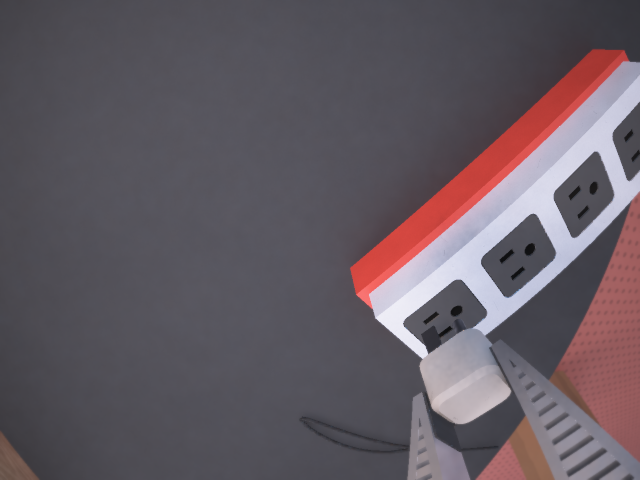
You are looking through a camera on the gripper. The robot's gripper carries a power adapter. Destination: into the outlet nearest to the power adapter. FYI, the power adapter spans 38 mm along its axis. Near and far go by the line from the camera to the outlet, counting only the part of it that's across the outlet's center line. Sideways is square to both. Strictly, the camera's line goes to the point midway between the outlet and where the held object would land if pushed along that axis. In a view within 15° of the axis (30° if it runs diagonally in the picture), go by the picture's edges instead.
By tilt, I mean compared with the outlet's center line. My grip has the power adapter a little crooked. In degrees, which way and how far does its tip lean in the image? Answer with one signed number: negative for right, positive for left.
-2°
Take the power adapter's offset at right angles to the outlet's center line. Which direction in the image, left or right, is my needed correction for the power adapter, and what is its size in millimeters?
Right, 3 mm
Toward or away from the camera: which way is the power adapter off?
Toward the camera
